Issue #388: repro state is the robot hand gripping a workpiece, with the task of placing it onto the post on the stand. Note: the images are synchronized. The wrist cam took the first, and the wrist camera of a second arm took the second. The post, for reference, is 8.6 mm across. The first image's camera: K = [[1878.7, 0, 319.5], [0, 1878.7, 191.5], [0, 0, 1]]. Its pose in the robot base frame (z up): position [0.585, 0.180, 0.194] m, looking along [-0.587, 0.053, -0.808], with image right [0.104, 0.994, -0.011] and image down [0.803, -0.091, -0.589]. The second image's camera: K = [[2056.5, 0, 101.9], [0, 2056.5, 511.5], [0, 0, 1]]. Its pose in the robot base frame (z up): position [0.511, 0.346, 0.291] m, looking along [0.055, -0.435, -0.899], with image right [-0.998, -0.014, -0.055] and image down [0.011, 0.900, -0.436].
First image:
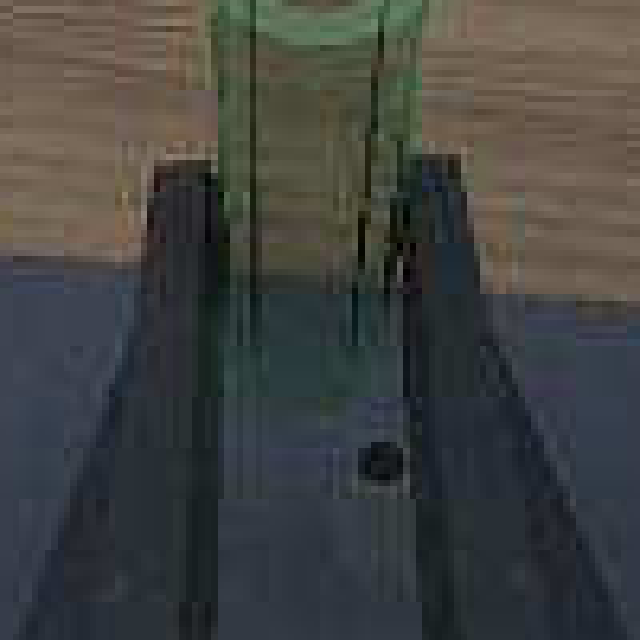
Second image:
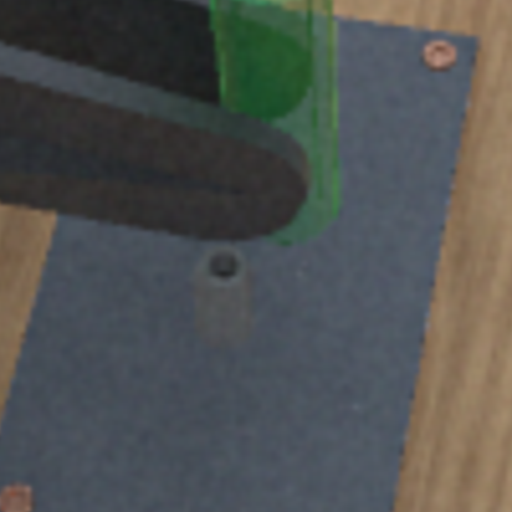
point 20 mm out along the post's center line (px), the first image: x=385, y=340
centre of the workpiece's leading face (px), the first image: x=303, y=339
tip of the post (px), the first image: x=381, y=463
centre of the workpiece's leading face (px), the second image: x=287, y=200
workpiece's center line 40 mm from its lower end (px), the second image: x=273, y=16
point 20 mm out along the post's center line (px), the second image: x=223, y=181
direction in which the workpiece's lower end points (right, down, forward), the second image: [0.13, 0.41, 0.90]
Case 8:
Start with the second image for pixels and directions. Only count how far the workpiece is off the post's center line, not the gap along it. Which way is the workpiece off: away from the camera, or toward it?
away
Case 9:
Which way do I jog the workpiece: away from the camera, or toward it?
toward
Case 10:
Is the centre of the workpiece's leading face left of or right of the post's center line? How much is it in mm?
right, 8.6 mm
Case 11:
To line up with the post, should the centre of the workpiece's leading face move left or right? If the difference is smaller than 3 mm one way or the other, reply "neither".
left
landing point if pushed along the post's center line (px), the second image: x=286, y=229
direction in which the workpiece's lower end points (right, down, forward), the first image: [-0.03, 0.53, 0.85]
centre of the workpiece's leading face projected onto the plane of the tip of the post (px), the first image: x=305, y=381
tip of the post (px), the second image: x=223, y=265
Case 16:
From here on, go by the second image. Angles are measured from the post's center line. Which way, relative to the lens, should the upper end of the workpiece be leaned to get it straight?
Away from the lens
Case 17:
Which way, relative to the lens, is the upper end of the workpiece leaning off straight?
Toward the lens
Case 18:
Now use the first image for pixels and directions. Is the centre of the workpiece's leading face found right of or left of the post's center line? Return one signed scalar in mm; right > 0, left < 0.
-6.7
